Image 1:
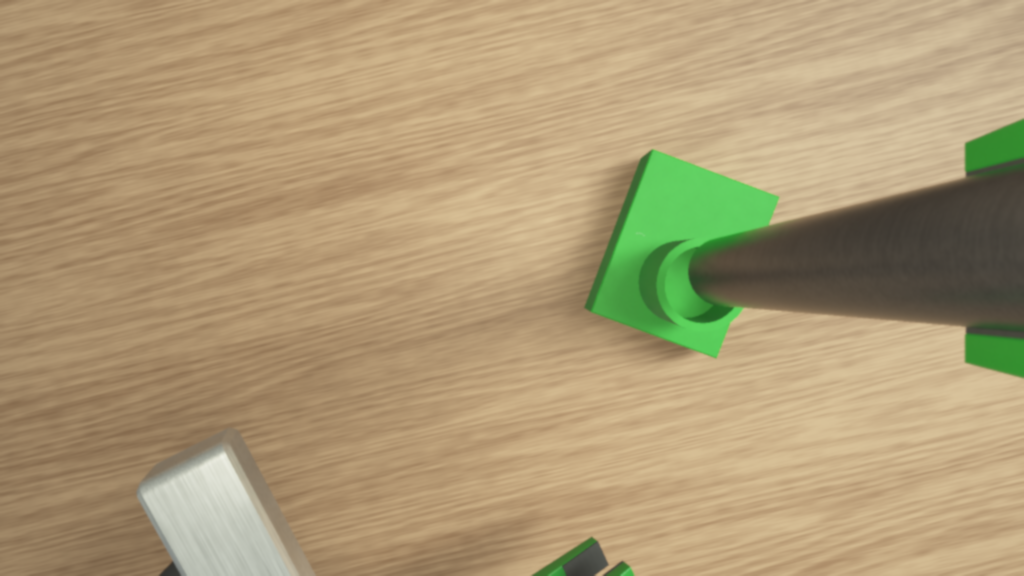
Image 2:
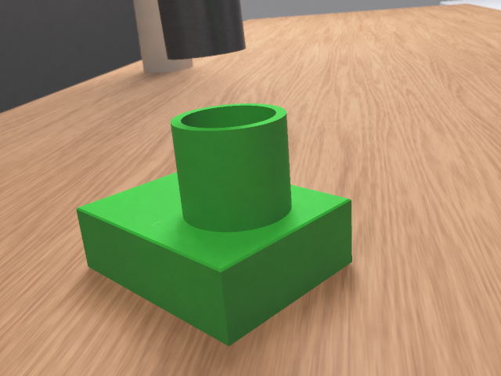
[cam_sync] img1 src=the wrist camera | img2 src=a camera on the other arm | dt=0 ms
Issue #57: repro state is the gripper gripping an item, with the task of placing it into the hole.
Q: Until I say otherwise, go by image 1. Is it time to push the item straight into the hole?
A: Not yet. Swing the item's rear end 2.8 degrees down in the image, pivoting on its tip. Move the item 4.6 mm down in the image. Then push it straight in.
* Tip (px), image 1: (722, 271)
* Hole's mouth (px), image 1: (703, 284)
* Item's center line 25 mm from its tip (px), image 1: (757, 269)
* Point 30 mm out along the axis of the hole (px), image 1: (739, 289)
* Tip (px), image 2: (206, 53)
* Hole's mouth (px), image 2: (228, 115)
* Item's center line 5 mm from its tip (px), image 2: (203, 33)
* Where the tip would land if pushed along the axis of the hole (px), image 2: (213, 115)
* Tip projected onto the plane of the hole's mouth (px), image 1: (703, 270)
